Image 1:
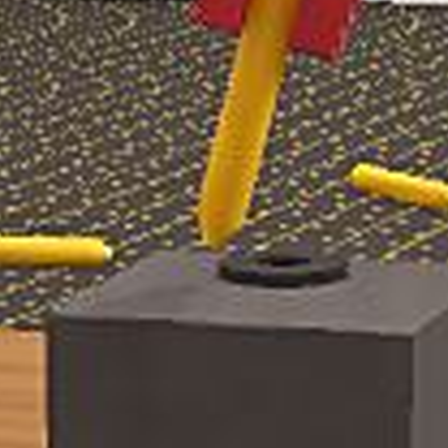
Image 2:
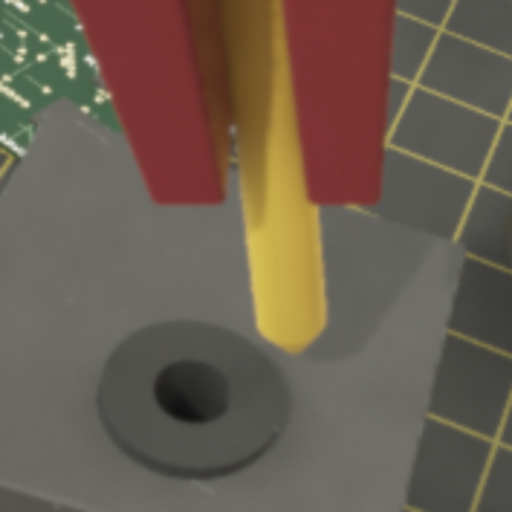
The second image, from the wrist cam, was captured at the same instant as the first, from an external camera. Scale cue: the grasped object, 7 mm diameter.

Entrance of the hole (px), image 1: (283,261)
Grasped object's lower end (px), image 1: (212,245)
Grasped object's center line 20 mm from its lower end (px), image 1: (247,113)
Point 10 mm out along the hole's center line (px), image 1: (283,192)
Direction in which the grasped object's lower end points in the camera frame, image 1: [-0.23, 0.92, 0.31]
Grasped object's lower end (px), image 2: (294,347)
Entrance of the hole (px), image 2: (192,391)
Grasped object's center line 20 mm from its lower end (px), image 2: (280,204)
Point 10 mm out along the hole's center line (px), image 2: (207,331)
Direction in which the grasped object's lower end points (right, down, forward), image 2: [0.00, 0.69, 0.72]
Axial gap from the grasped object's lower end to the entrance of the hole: 3.2 mm
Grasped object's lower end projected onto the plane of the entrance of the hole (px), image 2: (289,365)
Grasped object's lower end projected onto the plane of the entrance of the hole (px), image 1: (212,267)

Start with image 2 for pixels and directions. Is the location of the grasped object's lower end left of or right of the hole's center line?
Right

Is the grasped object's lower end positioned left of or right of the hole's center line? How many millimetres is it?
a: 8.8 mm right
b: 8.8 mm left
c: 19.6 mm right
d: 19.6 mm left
a

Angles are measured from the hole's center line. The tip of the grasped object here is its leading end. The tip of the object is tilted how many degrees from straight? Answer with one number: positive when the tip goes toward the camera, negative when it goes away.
+2°

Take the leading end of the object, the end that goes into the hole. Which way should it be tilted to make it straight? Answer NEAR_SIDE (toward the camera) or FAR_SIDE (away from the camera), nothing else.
FAR_SIDE

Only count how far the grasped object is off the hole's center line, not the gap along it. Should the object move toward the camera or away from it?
toward

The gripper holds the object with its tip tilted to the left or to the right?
The tip is tilted to the right.

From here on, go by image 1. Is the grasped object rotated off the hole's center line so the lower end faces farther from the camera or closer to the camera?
Farther

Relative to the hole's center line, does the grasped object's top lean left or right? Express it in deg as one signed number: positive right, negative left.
+14
